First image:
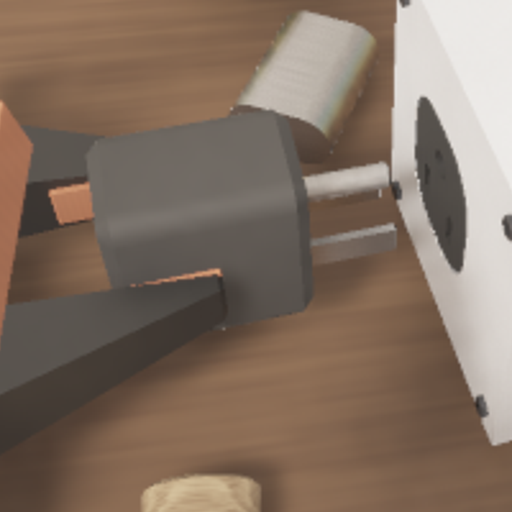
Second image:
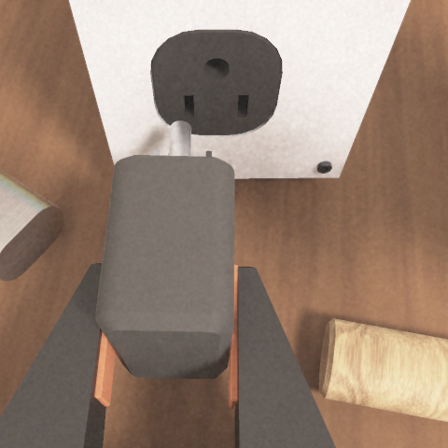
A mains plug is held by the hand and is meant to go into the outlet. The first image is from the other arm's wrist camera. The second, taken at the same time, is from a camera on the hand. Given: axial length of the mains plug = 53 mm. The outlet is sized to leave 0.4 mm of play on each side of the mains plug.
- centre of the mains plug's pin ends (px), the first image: (388, 194)
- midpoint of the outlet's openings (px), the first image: (439, 185)
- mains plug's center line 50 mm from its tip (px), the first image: (121, 245)
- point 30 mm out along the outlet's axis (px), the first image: (276, 222)
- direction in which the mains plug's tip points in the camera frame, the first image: [0.96, -0.18, 0.20]
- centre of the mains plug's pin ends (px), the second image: (182, 143)
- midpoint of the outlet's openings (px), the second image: (216, 90)
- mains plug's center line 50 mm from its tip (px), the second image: (170, 345)
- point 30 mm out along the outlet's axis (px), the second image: (219, 202)
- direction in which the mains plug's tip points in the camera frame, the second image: [0.02, -0.92, 0.40]
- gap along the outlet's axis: 0.0070 m
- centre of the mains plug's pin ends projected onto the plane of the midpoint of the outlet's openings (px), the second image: (182, 121)
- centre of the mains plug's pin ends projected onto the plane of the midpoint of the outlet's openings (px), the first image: (423, 186)

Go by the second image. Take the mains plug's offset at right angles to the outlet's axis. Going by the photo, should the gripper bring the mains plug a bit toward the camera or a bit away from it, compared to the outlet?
A bit toward the camera, 9.8 mm.

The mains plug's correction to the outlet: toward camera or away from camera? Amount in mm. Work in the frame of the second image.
Toward camera, 9.8 mm.

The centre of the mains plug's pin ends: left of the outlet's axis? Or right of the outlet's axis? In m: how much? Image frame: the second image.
left, 0.0080 m

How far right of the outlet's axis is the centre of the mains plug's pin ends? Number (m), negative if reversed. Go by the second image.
-0.0080

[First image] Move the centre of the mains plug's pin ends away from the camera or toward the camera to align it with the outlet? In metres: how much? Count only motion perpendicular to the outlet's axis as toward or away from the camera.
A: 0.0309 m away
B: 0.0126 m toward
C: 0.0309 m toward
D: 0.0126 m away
B

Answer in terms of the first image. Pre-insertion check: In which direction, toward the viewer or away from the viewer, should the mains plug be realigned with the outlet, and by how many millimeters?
Toward the viewer, 12.6 mm
